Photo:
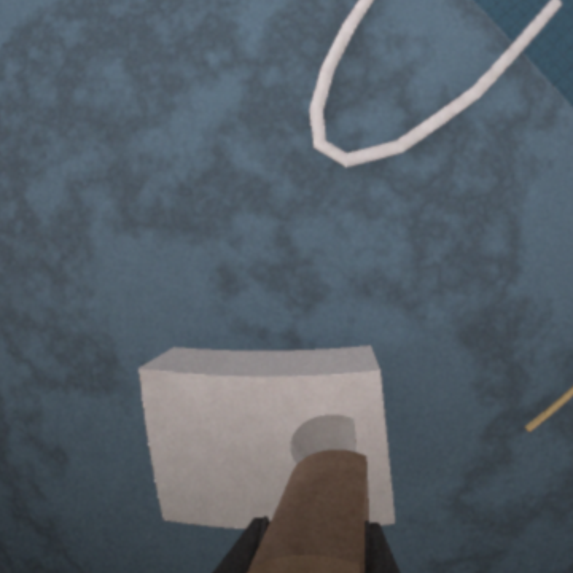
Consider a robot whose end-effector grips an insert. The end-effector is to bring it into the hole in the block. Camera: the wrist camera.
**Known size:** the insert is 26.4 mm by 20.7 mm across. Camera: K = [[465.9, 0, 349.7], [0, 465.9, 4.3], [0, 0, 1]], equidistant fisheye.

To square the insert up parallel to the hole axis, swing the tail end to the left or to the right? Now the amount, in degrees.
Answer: 5° right
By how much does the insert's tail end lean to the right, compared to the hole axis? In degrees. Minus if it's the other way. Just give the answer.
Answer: -5
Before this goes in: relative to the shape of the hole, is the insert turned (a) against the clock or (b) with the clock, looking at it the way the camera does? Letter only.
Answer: b
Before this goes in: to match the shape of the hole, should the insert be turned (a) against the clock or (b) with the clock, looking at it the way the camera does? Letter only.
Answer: a
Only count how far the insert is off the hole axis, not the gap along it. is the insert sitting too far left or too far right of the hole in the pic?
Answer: too far right
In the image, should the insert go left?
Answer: Yes
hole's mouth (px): [332, 448]
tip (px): [339, 487]
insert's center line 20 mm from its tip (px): [332, 524]
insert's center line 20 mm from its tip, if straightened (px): [341, 523]
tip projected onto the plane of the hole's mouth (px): [337, 448]
